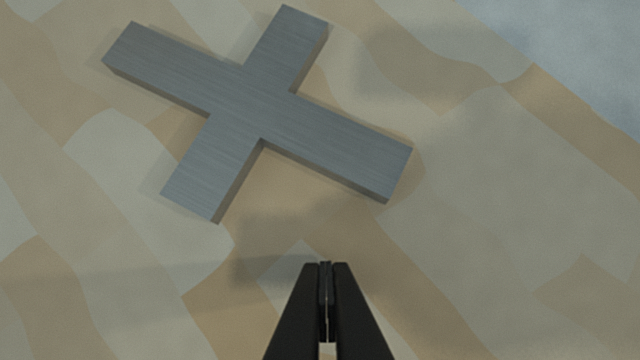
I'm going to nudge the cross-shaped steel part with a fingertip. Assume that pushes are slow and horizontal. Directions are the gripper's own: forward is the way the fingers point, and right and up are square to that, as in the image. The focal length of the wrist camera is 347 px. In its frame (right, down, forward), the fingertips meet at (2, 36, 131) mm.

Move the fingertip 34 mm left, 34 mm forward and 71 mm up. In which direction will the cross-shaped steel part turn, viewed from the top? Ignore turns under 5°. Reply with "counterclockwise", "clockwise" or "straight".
straight
